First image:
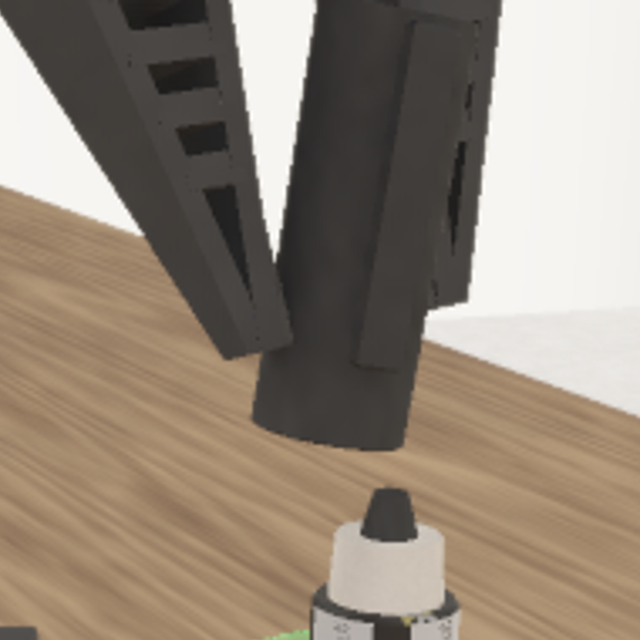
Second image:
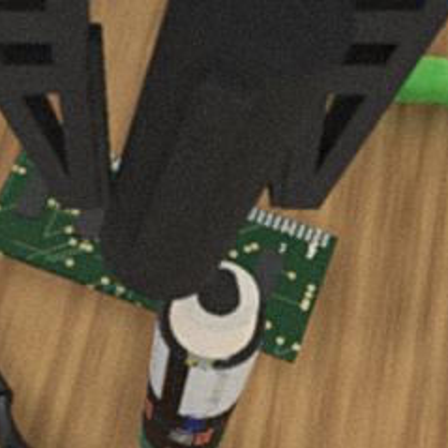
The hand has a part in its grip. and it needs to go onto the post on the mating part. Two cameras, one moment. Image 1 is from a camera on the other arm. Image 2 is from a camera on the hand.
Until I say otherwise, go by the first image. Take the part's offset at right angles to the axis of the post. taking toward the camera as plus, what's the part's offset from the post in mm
+6.3 mm
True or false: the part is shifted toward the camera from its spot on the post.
True
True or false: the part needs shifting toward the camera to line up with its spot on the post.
False
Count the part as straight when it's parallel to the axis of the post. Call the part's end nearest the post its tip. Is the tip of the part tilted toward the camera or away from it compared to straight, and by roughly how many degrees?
Toward the camera, 5°
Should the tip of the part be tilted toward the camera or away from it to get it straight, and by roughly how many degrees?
Away from the camera, 5°
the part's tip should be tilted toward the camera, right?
no
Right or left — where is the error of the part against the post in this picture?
Left
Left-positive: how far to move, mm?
-7.3 mm
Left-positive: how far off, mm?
7.3 mm
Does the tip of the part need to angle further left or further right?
Further right
